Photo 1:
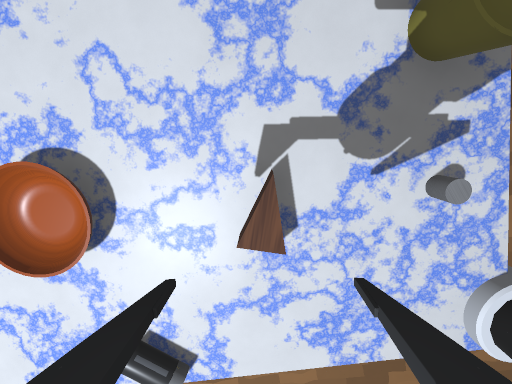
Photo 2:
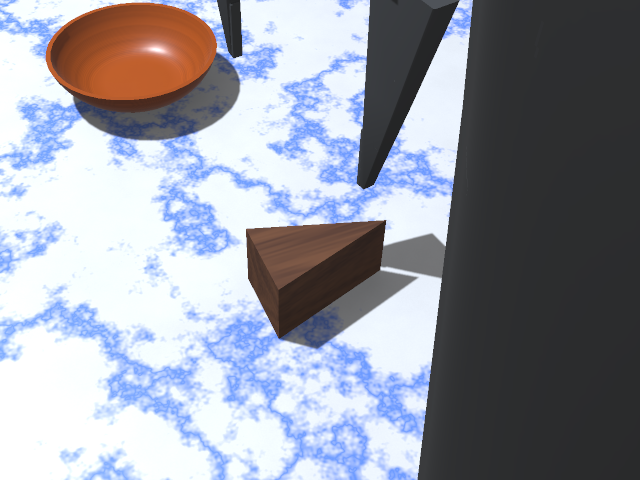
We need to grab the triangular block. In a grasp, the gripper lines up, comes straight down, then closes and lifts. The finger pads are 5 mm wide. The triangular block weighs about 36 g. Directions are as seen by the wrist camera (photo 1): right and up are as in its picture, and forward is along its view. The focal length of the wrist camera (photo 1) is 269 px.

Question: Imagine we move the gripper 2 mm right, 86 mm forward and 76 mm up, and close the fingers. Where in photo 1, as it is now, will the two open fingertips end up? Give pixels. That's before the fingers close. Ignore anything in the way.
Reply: (206, 163) and (319, 161)

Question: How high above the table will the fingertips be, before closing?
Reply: 25 mm

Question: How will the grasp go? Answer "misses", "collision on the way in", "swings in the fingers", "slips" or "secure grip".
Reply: misses
